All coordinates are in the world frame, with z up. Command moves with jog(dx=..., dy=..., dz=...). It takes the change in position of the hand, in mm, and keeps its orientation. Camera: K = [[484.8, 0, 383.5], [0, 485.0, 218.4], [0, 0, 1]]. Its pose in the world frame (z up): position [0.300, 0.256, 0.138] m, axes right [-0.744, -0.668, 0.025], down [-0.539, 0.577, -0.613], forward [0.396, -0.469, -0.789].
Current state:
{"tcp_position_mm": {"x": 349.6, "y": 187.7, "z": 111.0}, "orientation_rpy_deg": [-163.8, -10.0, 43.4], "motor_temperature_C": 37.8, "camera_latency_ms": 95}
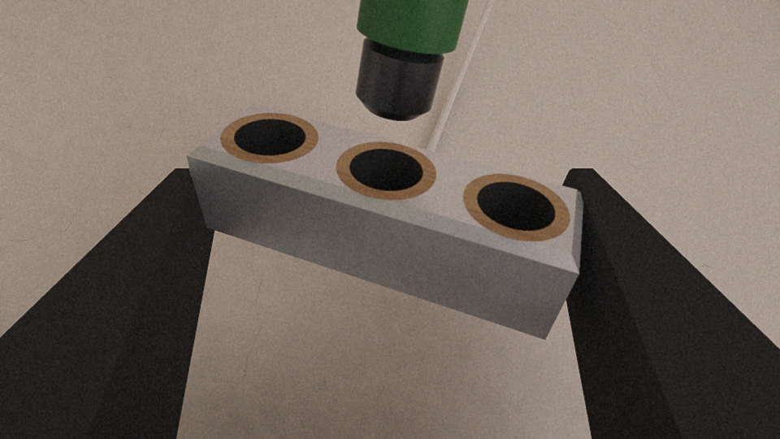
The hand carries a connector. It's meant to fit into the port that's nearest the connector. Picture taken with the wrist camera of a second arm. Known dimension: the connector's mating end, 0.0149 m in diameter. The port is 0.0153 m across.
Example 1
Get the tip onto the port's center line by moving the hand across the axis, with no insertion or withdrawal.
jog(dx=-1.7, dy=1.7, dz=0.5)
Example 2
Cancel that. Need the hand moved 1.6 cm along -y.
jog(dx=0.0, dy=-16.0, dz=0.0)
